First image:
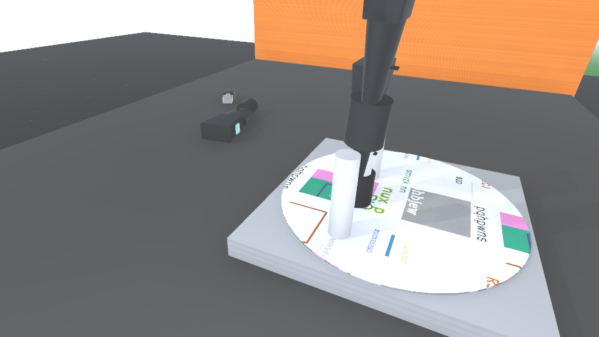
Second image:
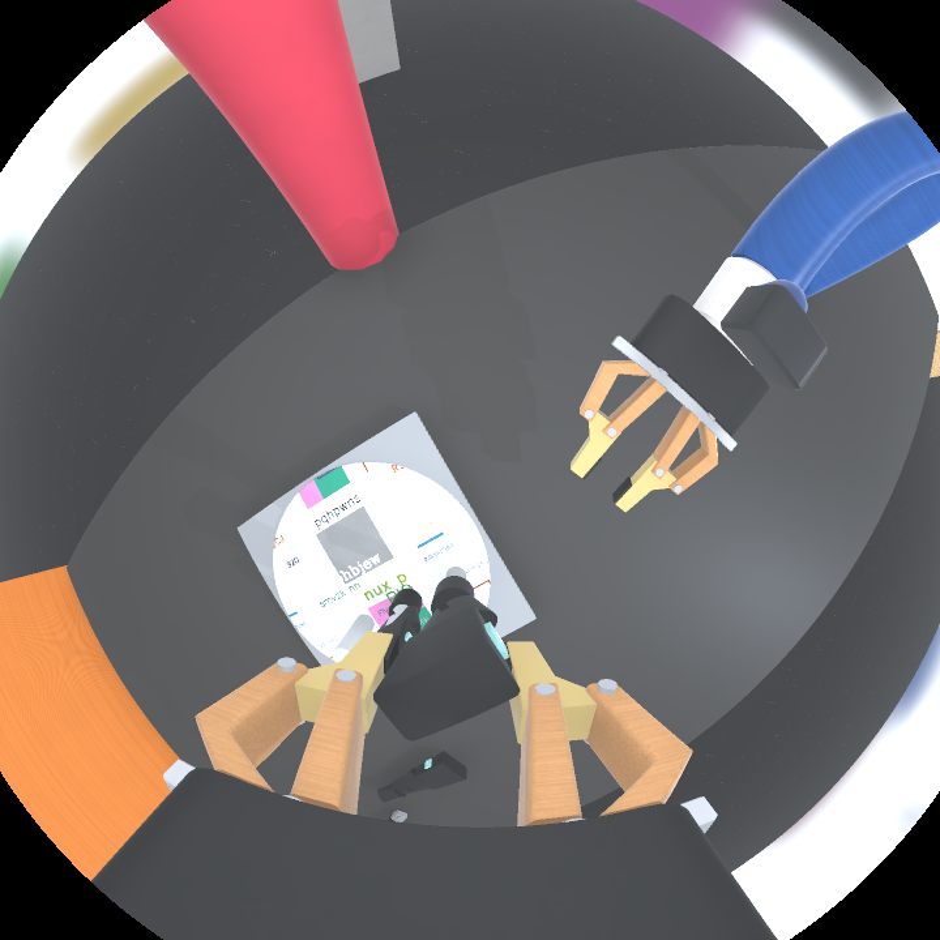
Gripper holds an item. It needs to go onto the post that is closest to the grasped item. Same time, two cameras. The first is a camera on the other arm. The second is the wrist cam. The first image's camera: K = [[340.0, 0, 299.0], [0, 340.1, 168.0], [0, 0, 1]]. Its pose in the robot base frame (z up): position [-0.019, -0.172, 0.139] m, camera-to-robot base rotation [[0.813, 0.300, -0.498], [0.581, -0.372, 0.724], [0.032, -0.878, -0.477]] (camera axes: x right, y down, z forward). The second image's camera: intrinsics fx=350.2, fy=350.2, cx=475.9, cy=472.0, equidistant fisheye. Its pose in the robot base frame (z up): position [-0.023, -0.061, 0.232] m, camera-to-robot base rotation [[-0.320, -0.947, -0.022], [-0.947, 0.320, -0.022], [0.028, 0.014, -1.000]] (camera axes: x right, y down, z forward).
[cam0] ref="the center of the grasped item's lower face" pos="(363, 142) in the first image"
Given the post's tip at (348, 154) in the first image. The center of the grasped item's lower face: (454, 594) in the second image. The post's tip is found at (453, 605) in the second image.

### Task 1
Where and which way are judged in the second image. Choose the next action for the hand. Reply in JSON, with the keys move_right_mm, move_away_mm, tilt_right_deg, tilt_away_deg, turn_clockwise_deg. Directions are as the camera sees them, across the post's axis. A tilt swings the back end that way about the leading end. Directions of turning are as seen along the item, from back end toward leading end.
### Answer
{"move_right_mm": -0.2, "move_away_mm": 10.1, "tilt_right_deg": 0, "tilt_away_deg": 4, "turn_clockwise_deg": 0}
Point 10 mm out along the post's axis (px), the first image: (350, 136)
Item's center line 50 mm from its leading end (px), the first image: (385, 27)
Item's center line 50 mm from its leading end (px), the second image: (450, 635)
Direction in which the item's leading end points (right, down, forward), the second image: [-0.03, 0.06, 1.00]
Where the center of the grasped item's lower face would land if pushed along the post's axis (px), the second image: (455, 586)
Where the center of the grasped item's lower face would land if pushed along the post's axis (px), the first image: (360, 163)
